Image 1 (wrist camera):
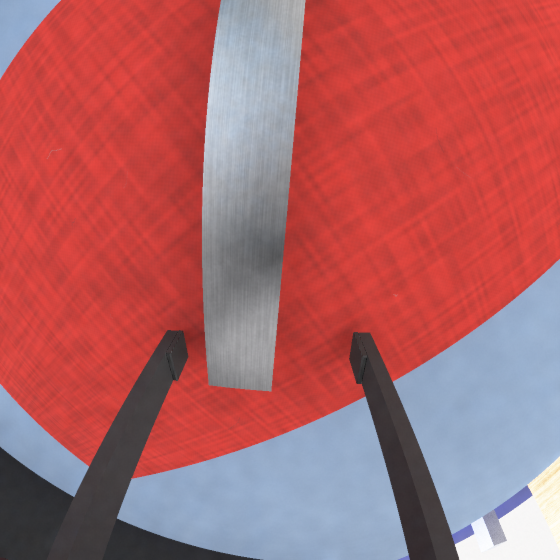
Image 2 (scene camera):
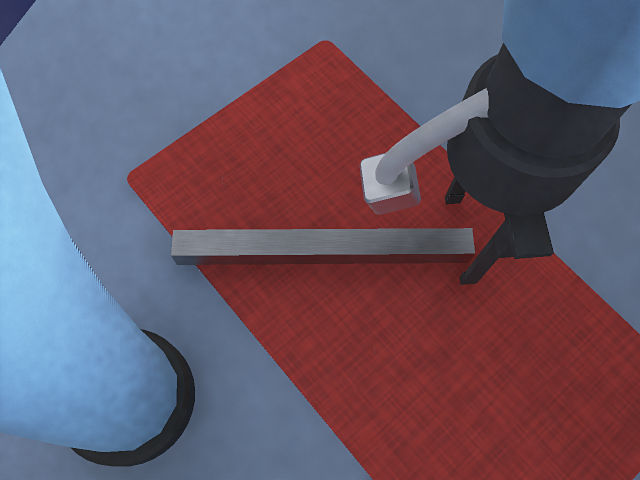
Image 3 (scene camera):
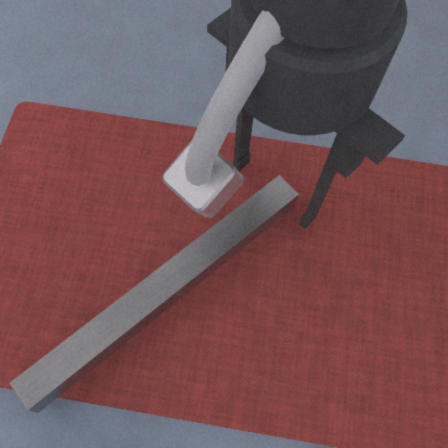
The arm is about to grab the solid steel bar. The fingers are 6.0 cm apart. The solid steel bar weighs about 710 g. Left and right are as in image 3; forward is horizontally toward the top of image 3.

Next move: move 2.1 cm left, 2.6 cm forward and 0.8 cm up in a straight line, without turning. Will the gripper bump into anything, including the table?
Yes.
